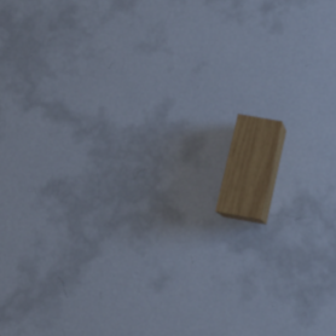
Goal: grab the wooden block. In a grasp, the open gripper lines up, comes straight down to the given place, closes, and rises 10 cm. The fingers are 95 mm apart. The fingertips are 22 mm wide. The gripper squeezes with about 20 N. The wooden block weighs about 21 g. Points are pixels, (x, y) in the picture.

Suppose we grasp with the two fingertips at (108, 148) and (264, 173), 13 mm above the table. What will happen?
A finger hits the wooden block on the way in.
